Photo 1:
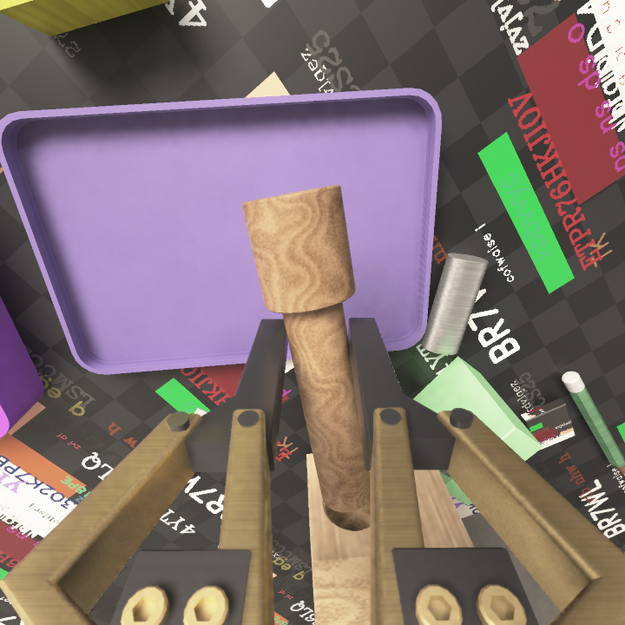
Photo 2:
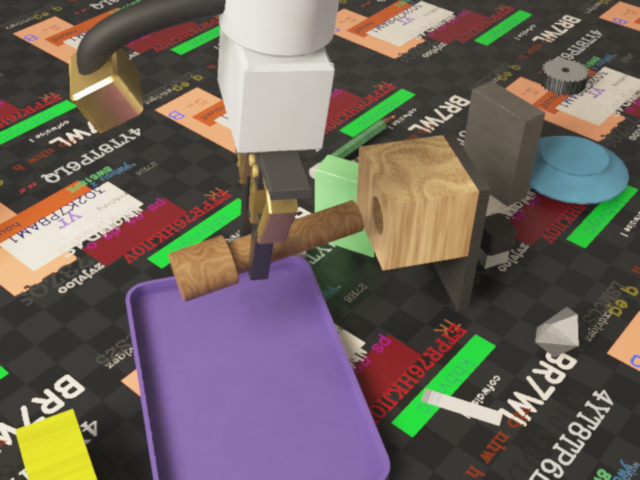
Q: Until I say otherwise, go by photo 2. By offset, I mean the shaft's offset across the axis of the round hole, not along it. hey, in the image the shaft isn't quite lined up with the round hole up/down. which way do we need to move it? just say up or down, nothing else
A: down
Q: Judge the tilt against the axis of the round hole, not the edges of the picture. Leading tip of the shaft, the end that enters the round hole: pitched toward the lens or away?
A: Away
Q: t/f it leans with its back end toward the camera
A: true
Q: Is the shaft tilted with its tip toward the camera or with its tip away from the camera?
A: It's tilted 3° with its tip away from the camera.
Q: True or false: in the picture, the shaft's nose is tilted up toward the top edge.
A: True
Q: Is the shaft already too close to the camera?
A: Yes
